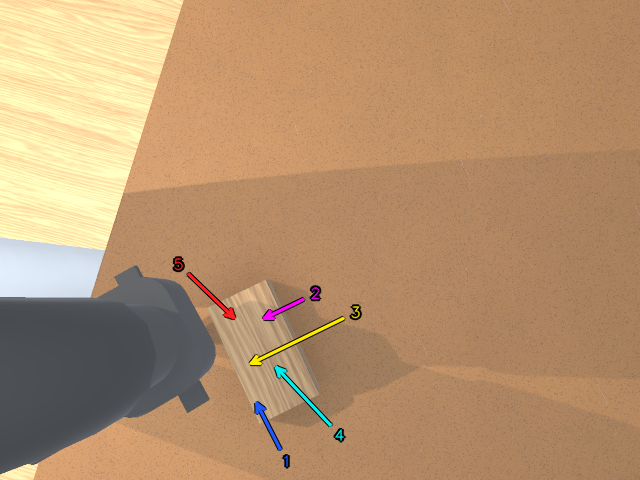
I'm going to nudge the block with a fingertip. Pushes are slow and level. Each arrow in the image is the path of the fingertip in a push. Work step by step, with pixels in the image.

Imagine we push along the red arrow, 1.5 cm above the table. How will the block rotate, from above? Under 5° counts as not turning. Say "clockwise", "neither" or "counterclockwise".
Center of mass: (264, 348)
Path: (188, 274) to (233, 317)
Looking along the push, its line passes 0.1 cm left of the center of mass.
That leaves almost no lever to turn it.
Answer: neither
